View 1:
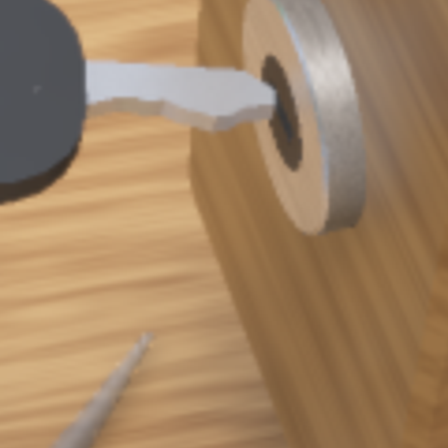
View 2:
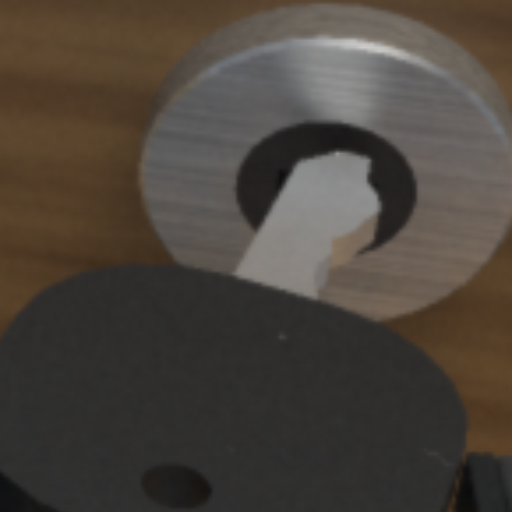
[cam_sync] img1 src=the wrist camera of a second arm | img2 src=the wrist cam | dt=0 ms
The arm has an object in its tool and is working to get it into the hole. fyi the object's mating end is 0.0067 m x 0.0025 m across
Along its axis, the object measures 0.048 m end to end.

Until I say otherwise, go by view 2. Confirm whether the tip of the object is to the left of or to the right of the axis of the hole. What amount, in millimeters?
Right, 1.9 mm
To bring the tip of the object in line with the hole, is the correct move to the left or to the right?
Left
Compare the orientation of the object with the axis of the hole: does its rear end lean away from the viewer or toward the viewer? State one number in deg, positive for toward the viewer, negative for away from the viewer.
9
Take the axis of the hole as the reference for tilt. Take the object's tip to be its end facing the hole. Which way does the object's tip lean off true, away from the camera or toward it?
Away
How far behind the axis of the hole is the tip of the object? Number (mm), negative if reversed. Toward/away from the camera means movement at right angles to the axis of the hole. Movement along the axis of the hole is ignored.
-3.5
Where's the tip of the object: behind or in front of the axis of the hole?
In front
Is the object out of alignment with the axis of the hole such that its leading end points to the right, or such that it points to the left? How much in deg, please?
Right, 13 degrees
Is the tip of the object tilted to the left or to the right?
The tip is tilted to the right.
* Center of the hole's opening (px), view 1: [281, 112]
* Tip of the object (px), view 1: [272, 104]
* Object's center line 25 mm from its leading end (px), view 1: [31, 89]
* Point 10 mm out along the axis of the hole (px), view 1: [190, 133]
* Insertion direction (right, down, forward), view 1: [0.95, -0.20, 0.22]
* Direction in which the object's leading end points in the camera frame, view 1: [0.98, 0.07, 0.16]
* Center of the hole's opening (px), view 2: [325, 191]
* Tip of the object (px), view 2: [353, 169]
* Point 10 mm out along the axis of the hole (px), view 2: [320, 282]
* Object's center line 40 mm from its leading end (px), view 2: [182, 490]
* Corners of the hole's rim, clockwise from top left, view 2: [279, 169], [377, 183], [371, 212], [273, 198]
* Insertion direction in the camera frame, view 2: [0.21, -0.61, 0.76]
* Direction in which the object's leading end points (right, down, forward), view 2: [0.44, -0.45, 0.78]
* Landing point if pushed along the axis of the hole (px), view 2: [354, 154]
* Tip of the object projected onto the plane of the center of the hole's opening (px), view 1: [288, 101]
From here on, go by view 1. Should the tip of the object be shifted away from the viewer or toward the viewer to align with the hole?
Away
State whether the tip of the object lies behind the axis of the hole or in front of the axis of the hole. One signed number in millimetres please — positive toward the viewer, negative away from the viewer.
3.8
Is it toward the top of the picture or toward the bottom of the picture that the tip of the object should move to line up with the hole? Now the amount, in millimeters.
Down, 1.0 mm
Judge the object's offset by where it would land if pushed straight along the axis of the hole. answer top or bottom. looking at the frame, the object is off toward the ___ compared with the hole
top
